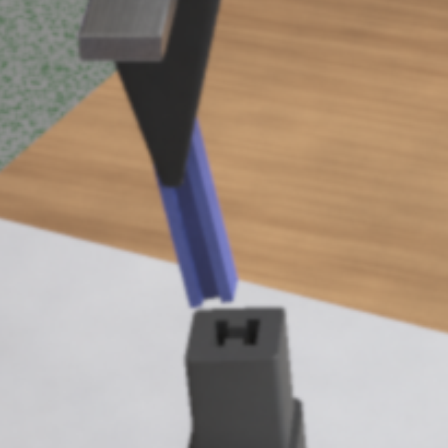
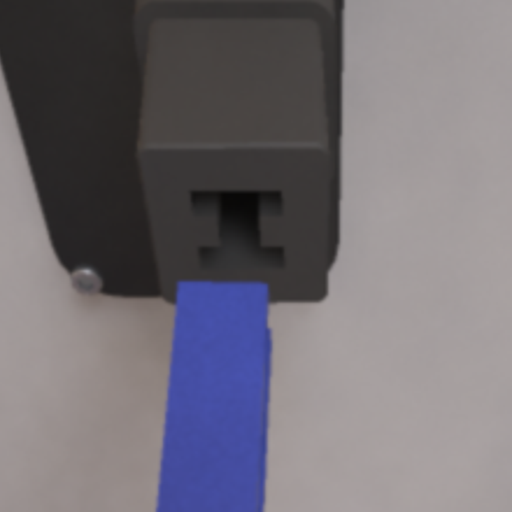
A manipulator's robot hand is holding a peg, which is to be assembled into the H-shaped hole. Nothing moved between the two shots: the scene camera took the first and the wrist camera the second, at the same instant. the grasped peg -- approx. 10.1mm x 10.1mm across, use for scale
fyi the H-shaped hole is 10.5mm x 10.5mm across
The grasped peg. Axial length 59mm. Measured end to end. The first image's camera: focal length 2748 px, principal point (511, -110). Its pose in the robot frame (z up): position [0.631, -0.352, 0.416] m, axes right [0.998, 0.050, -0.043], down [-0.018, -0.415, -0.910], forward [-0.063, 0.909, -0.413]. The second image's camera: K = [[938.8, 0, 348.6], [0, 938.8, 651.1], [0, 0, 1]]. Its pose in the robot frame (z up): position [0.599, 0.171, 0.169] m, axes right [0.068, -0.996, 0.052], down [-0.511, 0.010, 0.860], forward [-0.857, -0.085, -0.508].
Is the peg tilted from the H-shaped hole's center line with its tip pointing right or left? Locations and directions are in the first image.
Right
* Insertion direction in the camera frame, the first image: [0.04, 0.91, 0.41]
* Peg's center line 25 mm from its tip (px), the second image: (214, 495)
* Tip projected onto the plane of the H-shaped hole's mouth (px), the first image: (217, 329)
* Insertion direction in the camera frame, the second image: [-0.05, -0.86, 0.51]
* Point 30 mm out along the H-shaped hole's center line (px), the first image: (224, 219)
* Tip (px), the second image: (227, 314)
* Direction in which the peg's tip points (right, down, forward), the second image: [0.01, -0.92, 0.38]
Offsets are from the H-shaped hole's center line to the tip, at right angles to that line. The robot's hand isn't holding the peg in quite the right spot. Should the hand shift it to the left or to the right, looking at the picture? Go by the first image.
It should shift it to the right.
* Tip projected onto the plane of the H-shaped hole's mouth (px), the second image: (228, 262)
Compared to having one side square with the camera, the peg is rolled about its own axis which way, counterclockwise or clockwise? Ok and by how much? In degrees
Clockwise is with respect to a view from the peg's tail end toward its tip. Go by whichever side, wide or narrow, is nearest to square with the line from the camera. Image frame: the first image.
Clockwise, 13.3°
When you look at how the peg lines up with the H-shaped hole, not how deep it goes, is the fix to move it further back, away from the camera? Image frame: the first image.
No
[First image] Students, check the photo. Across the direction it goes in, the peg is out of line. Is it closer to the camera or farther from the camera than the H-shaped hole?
Farther
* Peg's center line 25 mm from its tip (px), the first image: (189, 197)
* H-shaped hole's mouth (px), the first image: (235, 332)
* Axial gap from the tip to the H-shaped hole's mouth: 9 mm
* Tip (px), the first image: (214, 294)
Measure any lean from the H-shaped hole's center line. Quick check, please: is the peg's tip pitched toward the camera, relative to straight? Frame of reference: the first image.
Yes
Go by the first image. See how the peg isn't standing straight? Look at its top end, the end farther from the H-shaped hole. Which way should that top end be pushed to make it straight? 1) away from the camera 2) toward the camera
2
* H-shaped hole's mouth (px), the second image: (239, 231)
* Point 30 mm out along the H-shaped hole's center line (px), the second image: (237, 414)
